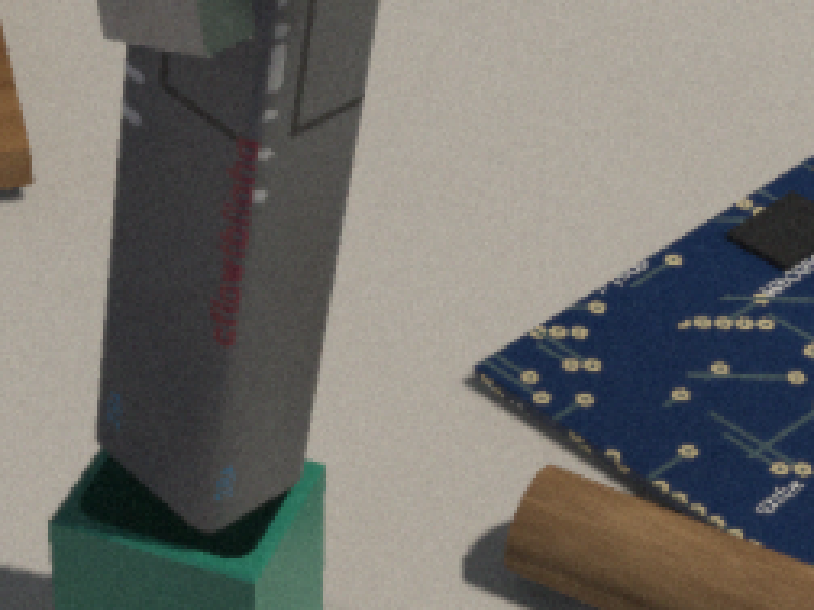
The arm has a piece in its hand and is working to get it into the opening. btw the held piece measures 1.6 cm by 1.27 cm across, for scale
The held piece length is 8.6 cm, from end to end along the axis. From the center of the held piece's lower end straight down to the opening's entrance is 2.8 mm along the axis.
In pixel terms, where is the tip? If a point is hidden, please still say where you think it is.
[197, 459]
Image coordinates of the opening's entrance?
[187, 489]
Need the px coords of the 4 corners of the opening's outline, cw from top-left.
[133, 419], [305, 467], [246, 565], [69, 512]
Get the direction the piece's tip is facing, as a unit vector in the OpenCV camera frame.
[-0.05, 0.73, 0.68]
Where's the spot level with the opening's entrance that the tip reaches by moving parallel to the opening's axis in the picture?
[197, 483]
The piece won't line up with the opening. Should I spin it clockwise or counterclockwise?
Spin it 24.4° counterclockwise.
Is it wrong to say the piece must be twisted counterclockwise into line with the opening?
No
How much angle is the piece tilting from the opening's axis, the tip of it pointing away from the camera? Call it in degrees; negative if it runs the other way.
2.8
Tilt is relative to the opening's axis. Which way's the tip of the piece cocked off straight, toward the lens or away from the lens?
Away
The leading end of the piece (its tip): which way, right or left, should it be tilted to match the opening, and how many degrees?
Right, 5.9°
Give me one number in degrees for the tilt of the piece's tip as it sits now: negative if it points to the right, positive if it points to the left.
+5.9°
